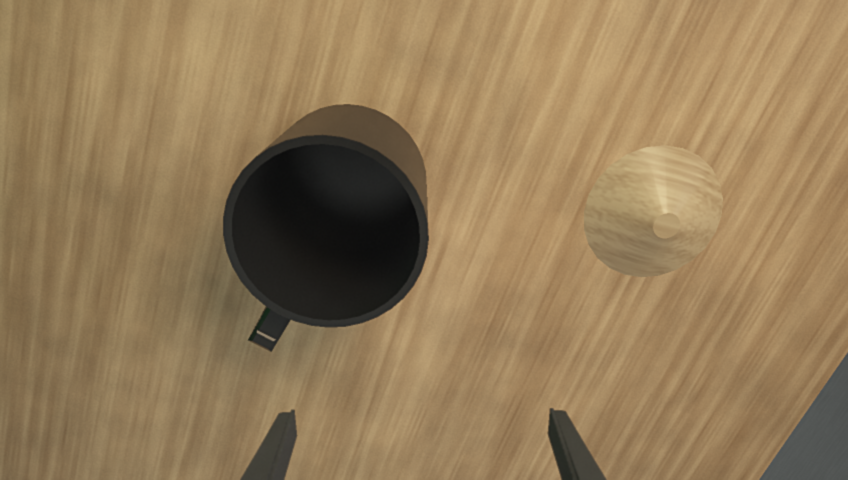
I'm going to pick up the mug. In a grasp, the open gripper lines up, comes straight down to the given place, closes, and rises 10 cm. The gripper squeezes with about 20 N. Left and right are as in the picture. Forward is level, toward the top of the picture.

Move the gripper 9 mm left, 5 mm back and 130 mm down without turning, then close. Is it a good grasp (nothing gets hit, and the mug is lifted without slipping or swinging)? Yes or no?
Yes

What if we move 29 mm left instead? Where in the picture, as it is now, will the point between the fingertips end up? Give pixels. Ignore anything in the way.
[302, 421]

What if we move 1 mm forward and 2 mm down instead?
[422, 415]
